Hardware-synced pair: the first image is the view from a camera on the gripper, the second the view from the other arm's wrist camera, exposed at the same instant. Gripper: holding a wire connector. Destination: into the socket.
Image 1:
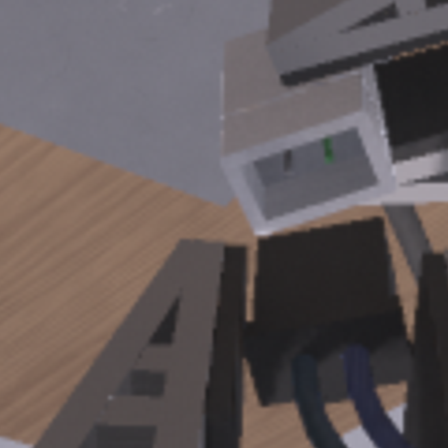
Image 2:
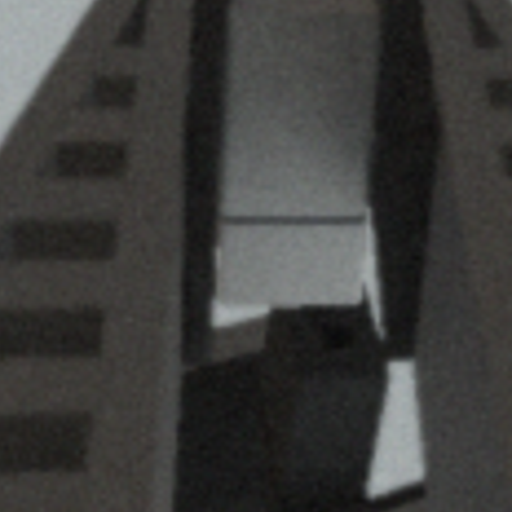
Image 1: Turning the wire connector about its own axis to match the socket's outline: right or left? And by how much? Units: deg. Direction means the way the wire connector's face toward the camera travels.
8° left
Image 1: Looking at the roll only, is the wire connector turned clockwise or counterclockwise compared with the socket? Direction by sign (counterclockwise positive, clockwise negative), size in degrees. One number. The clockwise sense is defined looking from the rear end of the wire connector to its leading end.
-8
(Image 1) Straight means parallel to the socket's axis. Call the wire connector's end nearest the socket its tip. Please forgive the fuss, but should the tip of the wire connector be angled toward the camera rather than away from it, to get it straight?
Yes
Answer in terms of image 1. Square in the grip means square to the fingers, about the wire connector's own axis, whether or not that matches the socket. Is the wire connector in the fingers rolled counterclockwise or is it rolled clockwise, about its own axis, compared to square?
Counterclockwise
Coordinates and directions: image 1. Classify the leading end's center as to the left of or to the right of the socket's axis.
Right
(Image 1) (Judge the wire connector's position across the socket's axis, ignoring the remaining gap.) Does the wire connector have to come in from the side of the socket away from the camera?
Yes
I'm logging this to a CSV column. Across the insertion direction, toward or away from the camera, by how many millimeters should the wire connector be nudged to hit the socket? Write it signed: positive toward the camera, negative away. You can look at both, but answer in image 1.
3.5
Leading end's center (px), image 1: (327, 255)
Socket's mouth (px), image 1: (309, 175)
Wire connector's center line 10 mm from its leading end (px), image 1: (328, 323)
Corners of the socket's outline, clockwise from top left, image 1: (238, 165), (356, 126), (379, 184), (265, 221)
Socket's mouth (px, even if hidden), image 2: (288, 230)
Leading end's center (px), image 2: (332, 314)
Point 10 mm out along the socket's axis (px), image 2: (282, 337)
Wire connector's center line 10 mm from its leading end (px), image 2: (314, 412)
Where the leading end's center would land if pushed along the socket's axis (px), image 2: (337, 230)
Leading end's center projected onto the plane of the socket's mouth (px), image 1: (322, 204)
